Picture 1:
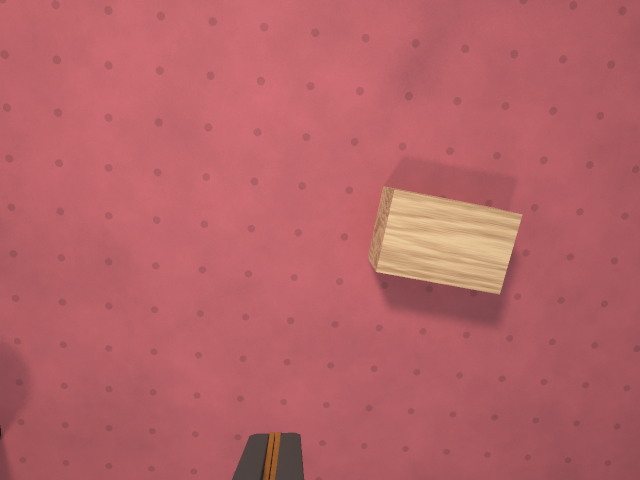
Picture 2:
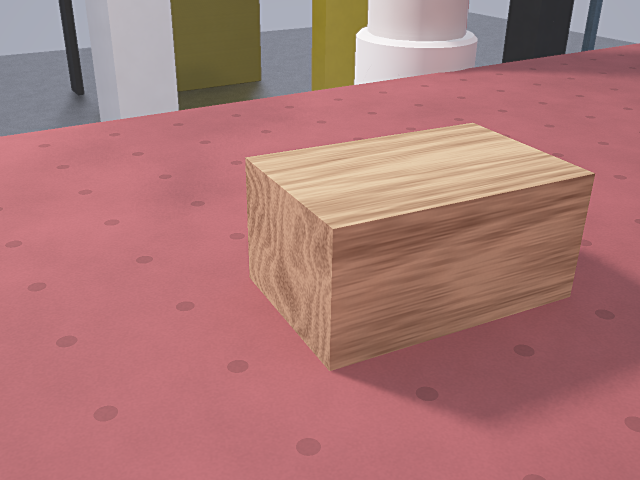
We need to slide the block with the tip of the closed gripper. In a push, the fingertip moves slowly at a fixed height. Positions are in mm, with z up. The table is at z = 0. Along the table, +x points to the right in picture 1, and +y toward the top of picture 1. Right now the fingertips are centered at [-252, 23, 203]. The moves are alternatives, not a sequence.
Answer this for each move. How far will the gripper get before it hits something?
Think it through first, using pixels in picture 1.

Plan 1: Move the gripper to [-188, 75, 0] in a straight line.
Path of the gripper's tip: [275, 440] to [387, 184]
Height above the table: 203 mm to 0 mm
After 180 mm, a finger hits the block at [390, 207].
Answer: About 180 mm

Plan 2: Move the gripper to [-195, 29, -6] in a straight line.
Path of the gripper's tip: [275, 440] to [374, 245]
Height above the table: 203 mm to -6 mm
After 174 mm, a finger hits the block at [377, 266].
Answer: About 174 mm
